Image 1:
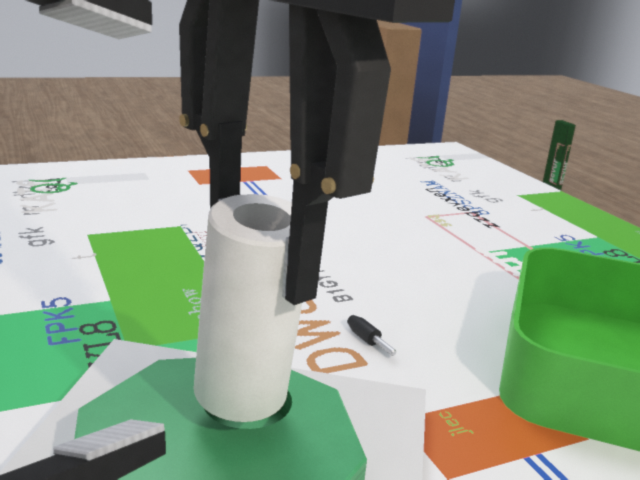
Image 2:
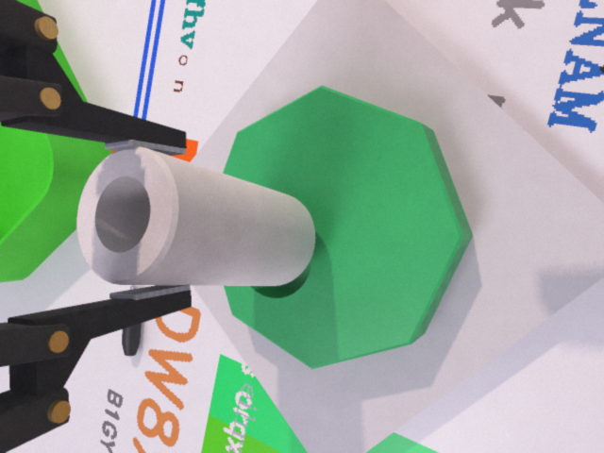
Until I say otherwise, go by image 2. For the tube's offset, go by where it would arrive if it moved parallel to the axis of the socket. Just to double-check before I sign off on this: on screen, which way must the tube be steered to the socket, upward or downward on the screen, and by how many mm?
Downward, 6.3 mm

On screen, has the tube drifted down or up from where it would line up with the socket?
Up

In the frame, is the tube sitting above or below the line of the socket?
Above

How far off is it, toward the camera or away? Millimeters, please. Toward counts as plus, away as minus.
+9.1 mm

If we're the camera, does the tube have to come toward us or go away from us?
away from us

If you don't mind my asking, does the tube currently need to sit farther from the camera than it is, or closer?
farther

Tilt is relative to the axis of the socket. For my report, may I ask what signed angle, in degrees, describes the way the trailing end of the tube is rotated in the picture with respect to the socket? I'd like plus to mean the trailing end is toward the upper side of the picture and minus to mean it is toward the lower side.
+7°

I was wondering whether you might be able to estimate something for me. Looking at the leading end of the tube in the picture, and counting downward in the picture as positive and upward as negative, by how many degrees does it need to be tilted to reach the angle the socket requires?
-7°

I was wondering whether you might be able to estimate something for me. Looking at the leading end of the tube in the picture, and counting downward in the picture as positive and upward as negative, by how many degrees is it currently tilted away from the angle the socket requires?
+7°
